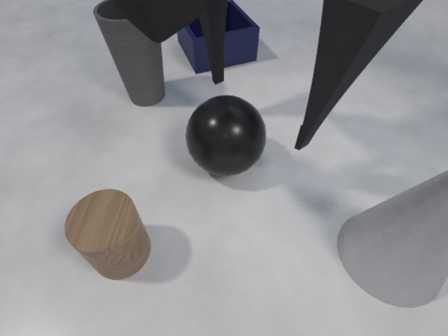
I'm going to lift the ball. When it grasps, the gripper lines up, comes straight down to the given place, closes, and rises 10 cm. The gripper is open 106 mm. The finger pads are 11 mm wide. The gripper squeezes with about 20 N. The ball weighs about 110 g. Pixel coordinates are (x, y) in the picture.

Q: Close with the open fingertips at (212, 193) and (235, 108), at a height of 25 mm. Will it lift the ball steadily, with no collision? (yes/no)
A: yes
